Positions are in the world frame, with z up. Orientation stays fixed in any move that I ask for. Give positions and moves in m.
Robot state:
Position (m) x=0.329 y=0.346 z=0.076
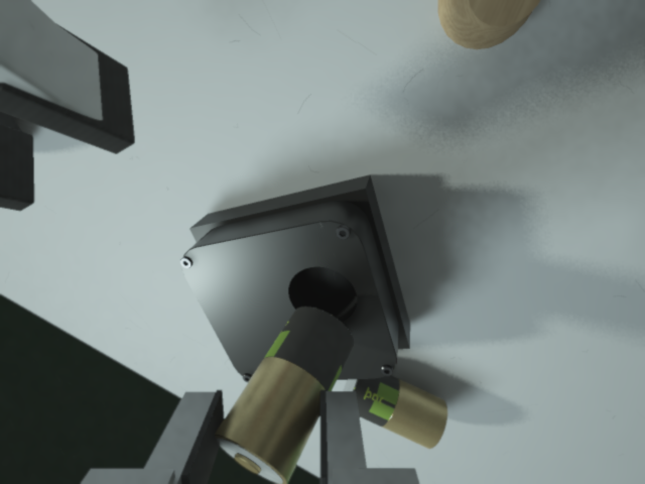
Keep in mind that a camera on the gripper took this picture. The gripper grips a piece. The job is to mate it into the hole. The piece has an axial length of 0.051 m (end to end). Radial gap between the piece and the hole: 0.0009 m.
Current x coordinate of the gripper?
0.329 m
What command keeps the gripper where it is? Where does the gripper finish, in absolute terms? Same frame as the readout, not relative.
x=0.329 y=0.346 z=0.076
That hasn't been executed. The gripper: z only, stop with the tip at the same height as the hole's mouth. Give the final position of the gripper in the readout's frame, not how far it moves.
x=0.329 y=0.346 z=0.068
